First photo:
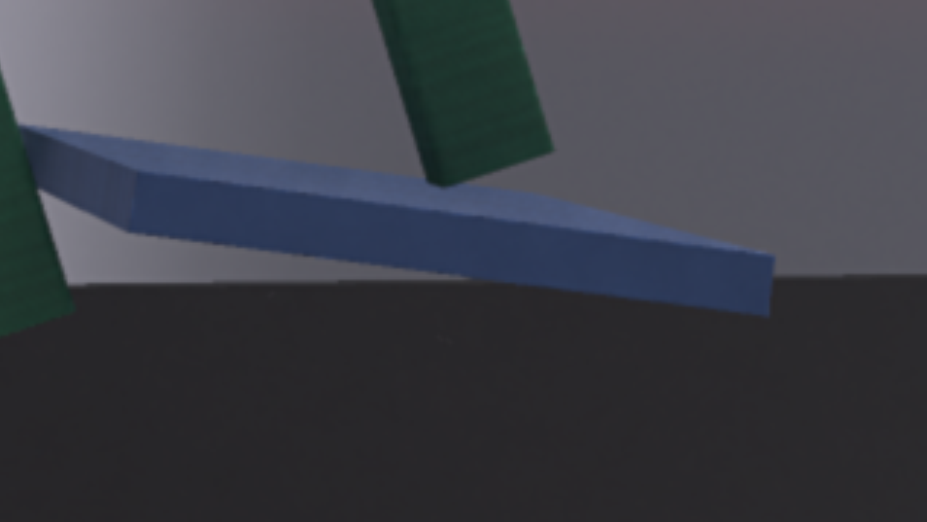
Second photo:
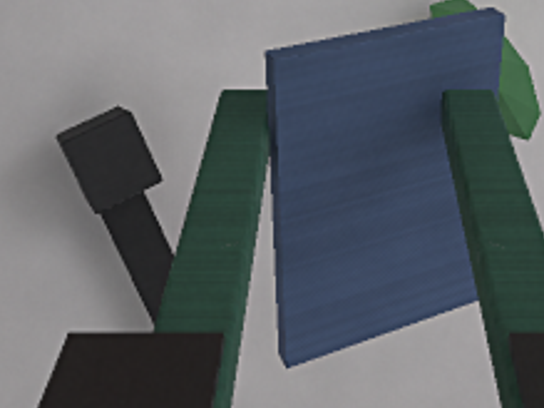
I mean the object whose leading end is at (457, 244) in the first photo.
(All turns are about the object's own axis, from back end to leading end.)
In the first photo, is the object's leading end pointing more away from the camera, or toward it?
toward

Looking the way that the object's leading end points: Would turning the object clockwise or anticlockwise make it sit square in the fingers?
clockwise
